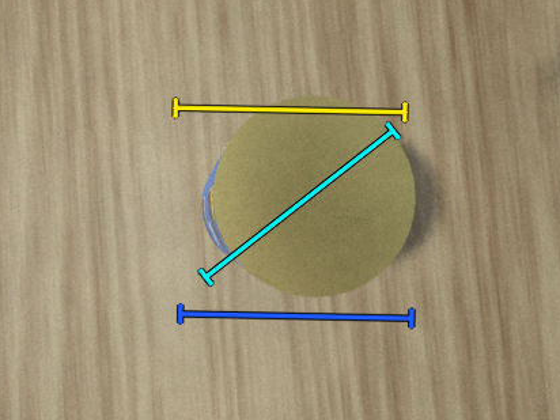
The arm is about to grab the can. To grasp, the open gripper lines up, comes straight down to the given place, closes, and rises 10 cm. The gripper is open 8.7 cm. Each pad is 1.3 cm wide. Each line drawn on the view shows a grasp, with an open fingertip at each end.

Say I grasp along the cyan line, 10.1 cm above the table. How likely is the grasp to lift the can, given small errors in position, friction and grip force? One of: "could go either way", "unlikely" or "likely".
likely
